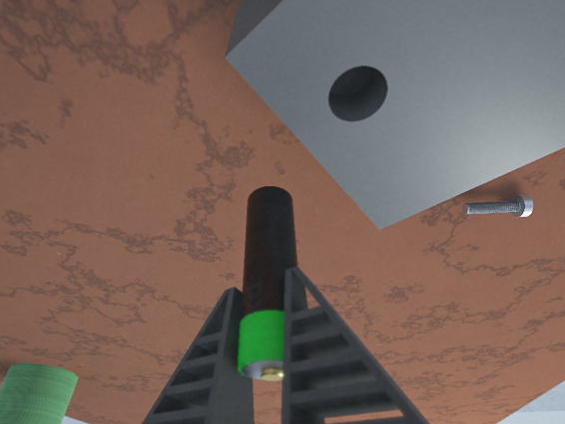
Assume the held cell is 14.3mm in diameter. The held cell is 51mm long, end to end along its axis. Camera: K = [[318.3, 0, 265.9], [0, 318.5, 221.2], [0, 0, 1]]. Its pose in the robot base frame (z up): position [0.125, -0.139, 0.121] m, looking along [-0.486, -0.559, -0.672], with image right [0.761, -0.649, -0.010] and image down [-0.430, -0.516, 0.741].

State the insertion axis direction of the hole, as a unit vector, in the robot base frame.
[0.00, 0.00, -1.00]

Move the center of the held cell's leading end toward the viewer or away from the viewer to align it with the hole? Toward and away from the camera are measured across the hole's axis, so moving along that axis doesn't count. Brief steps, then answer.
Tip at (270, 202), hole at (357, 95)
Gap along the axis ≈ 6.7 mm
Pushed straight in, it lands at (270, 187)
Its miss has a component of 75.2 px away from the viewer
Scale that way ≈ 2.87 px/mm
Offset = 75.2 / 2.87 = 26.2 mm
So: Toward

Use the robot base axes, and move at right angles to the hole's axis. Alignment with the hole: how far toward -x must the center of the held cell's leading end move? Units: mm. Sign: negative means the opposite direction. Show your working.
Move to the right ≈ 27.9 mm, along [0.88, -0.48, 0.00]
Move away from the viewer ≈ -26.2 mm, along [-0.48, -0.88, 0.00]
x: 27.9 × 0.88 + -26.2 × -0.48 = 37.1 mm
So: -37.1

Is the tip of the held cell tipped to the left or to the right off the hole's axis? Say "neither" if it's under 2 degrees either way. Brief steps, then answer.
Tip at (270, 202)
50 mm back along its center line: (271, 371)
If it were straight, that would be at (269, 370)
The difference has a component of 2.0 px to the right
At about 4.71 px/mm, that's 2.0 / 4.71 = 0.4 mm
Its back end leans asin(0.4 / 50) = 0° that way
So: neither

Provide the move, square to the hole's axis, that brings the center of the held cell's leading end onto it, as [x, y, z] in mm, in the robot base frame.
[37.1, 9.6, 0.0]

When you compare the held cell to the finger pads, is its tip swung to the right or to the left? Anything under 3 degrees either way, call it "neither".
neither

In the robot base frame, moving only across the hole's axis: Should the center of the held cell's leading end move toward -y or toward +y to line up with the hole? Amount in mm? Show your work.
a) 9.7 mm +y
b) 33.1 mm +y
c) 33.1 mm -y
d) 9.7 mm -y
Move to the right ≈ 27.9 mm, along [0.88, -0.48, 0.00]
Move away from the viewer ≈ -26.2 mm, along [-0.48, -0.88, 0.00]
y: 27.9 × -0.48 + -26.2 × -0.88 = 9.7 mm
So: a

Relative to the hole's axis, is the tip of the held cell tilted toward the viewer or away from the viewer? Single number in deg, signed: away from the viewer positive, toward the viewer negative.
-1

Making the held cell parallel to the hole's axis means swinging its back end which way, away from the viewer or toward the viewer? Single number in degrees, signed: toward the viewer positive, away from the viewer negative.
+1

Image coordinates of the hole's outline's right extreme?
(387, 89)

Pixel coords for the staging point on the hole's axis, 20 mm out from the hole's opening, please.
(374, 140)

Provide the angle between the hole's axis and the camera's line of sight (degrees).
30

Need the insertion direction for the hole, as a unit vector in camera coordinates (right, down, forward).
[0.01, -0.74, 0.67]

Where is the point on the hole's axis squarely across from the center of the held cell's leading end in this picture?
(362, 108)
